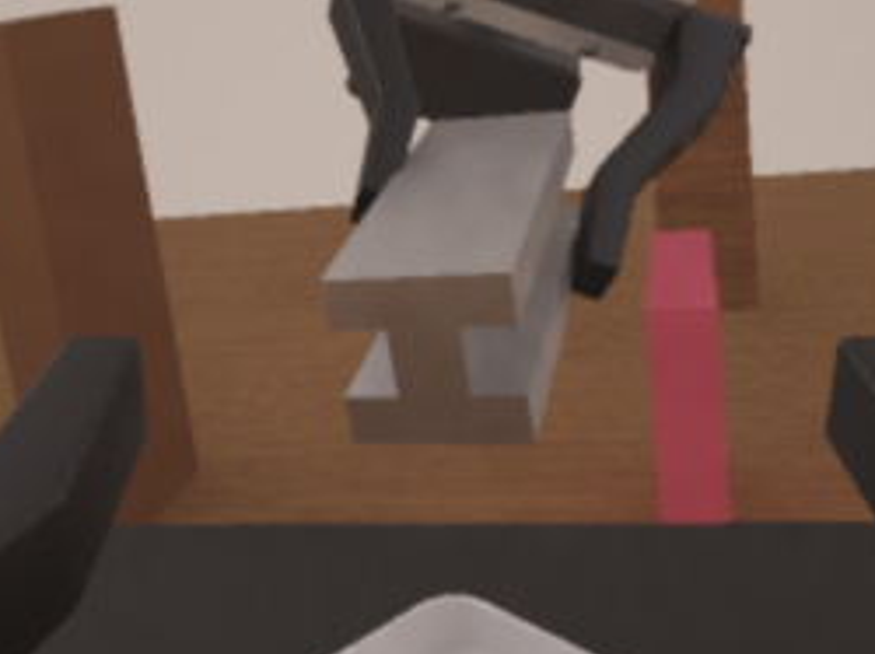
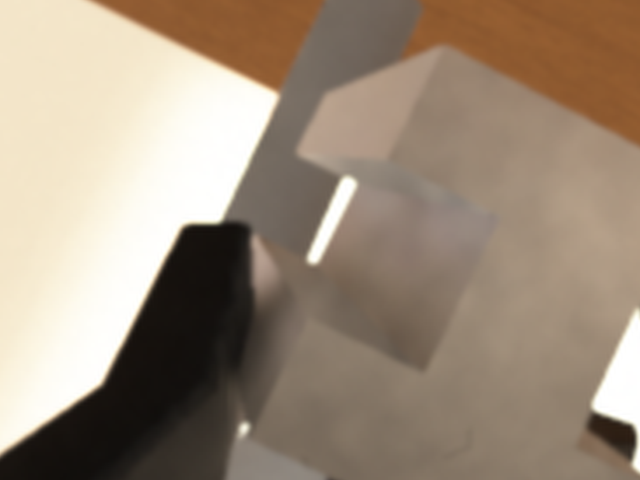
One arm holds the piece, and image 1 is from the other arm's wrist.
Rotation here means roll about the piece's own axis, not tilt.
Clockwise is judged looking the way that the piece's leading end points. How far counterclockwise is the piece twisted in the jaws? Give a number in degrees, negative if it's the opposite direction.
-27
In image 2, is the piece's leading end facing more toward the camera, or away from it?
Away
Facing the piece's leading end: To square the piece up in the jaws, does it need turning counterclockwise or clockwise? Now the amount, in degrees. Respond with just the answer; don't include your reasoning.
27 degrees clockwise
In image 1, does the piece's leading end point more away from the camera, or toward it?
Toward
